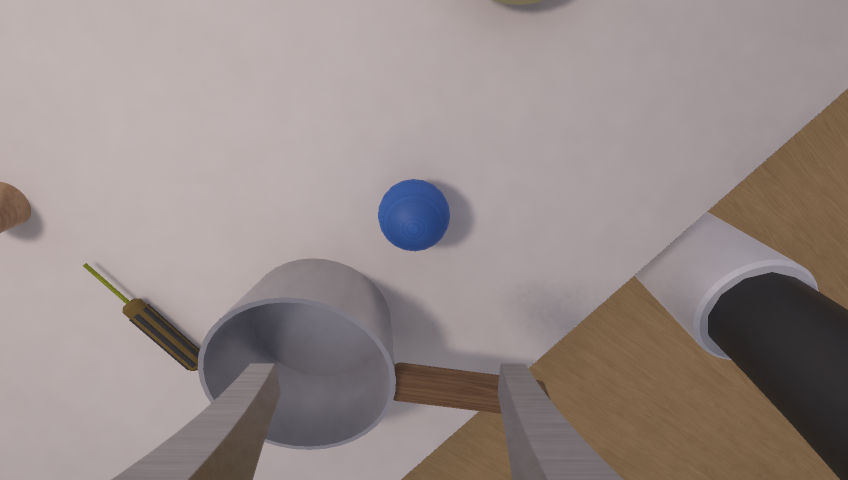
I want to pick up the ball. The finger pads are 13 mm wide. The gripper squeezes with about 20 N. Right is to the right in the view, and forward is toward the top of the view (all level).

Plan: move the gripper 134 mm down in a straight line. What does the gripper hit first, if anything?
Nothing
